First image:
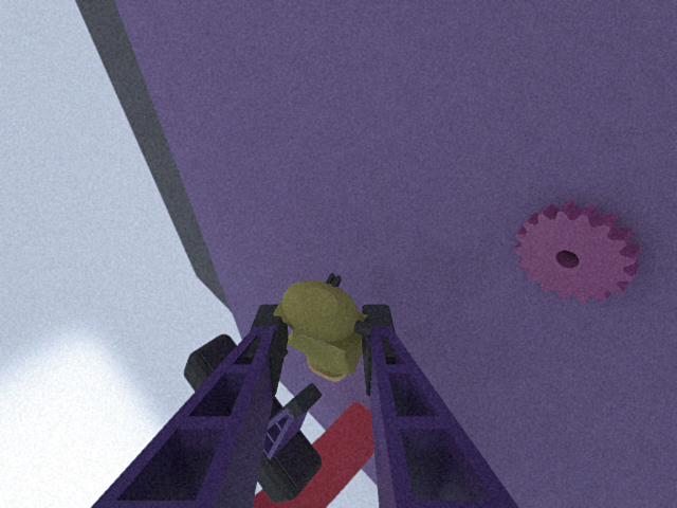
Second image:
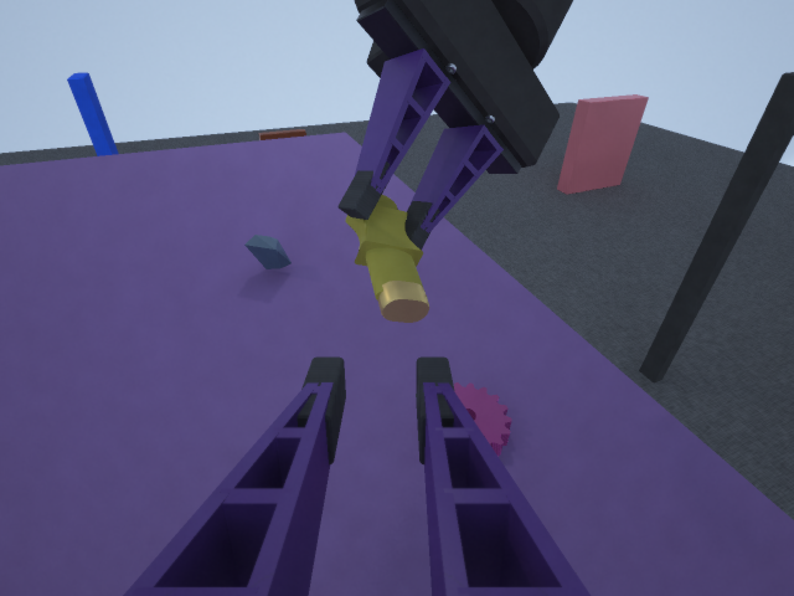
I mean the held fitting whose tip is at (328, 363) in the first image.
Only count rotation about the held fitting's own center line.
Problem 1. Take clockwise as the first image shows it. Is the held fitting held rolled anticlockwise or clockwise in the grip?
Clockwise
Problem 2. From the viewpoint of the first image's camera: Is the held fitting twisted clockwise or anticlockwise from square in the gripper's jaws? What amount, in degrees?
Clockwise, 26°
